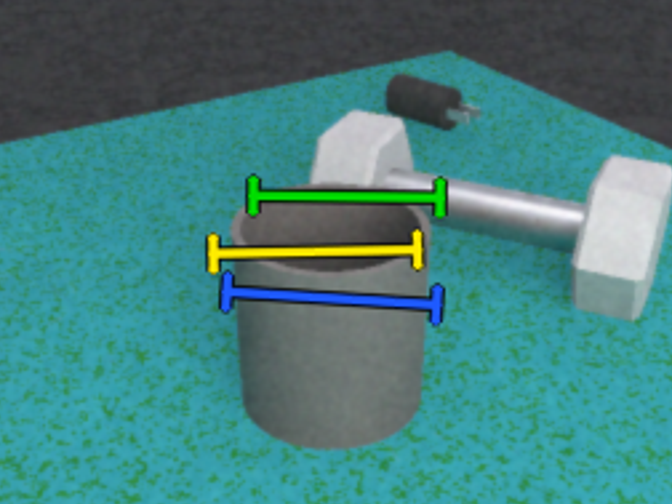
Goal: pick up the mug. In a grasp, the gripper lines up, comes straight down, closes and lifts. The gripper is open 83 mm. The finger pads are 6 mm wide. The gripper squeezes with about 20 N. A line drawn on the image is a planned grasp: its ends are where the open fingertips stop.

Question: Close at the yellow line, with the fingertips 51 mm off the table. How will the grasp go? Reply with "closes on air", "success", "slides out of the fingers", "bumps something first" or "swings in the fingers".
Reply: success
